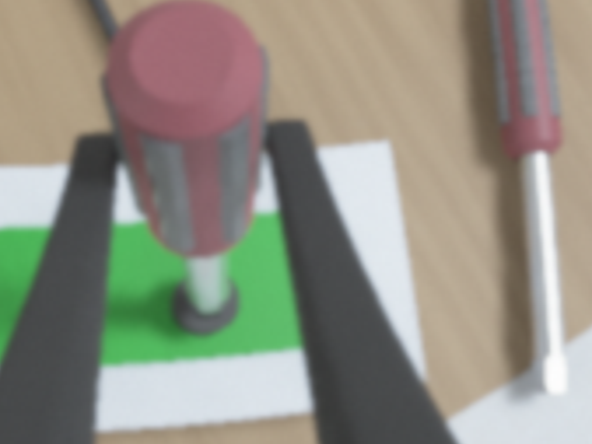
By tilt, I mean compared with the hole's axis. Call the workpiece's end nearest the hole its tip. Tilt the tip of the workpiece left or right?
Left

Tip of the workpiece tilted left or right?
Right

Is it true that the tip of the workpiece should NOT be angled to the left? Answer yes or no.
no

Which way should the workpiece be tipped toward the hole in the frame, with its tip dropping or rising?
rising
